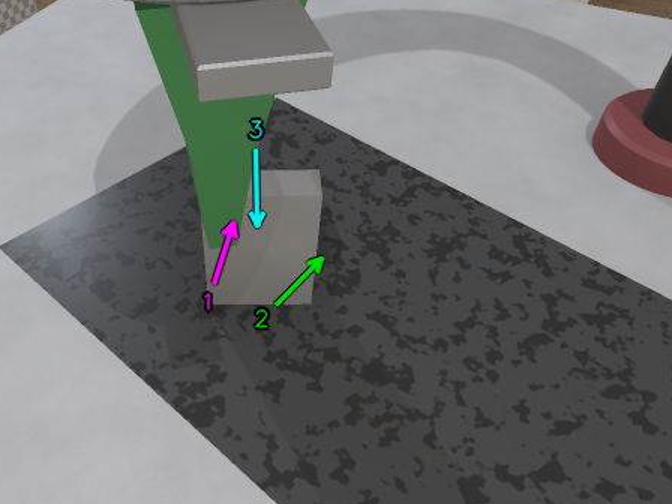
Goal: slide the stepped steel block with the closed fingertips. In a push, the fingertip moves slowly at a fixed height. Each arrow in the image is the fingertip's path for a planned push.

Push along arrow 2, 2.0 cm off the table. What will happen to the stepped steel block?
It slides, and turns counterclockwise by about 35° (seen from above).
